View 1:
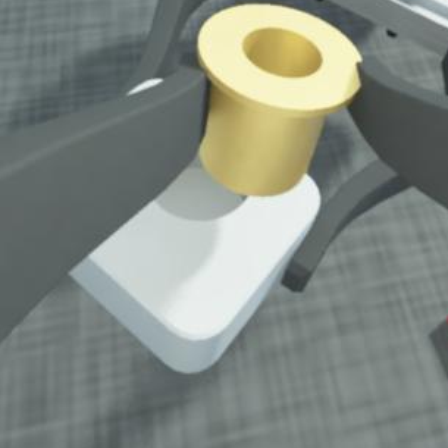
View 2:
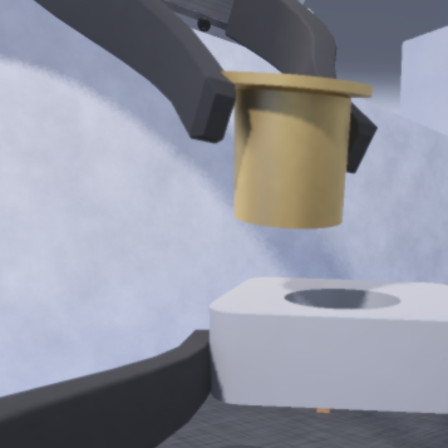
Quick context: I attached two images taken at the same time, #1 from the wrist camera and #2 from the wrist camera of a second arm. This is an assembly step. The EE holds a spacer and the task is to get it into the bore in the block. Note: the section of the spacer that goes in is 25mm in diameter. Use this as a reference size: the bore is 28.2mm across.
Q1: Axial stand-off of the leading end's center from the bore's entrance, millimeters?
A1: 19 mm

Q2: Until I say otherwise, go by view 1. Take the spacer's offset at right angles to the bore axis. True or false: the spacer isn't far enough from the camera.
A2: True

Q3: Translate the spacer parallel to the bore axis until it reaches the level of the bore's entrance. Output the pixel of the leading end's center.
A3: [243, 197]

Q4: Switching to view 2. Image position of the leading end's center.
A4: [288, 217]

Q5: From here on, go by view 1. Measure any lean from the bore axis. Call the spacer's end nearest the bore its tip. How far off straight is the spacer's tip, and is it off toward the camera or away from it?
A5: 9°, toward the camera

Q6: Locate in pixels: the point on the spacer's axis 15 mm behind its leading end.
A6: [267, 104]

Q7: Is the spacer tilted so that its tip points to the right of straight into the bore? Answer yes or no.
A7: no

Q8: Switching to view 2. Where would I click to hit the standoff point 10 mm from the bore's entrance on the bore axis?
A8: [343, 256]

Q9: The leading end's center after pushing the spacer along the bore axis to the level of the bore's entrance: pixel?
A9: [287, 297]

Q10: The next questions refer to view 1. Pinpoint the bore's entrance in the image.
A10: [200, 170]

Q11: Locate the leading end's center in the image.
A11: [254, 153]

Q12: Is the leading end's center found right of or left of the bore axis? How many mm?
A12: 12 mm right

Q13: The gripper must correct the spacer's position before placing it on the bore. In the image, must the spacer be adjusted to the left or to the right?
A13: To the left

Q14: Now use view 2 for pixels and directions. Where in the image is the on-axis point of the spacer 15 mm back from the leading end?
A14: [291, 150]

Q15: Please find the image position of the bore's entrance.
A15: [342, 298]

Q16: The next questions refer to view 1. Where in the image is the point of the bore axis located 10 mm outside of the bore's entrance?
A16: [203, 147]

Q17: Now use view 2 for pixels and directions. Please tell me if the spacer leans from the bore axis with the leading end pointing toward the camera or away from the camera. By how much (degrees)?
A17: 9° away

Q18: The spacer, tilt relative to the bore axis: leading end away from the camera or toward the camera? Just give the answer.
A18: away

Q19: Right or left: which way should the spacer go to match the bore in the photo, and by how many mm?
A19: Right, 13 mm

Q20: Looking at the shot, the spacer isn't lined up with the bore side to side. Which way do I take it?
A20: Right
